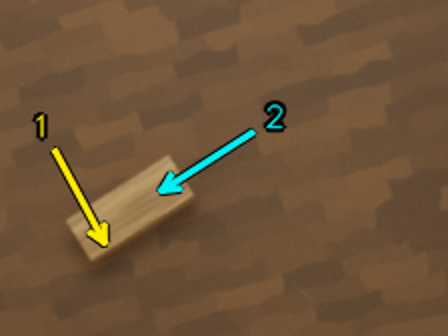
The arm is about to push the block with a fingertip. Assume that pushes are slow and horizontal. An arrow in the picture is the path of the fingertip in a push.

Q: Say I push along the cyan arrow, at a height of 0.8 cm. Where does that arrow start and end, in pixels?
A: From (252, 132) to (161, 190)

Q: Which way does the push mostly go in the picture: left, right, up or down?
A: left

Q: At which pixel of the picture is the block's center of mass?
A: (132, 209)

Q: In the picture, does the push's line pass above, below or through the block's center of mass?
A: Through it

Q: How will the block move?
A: It slides along with almost no turn.
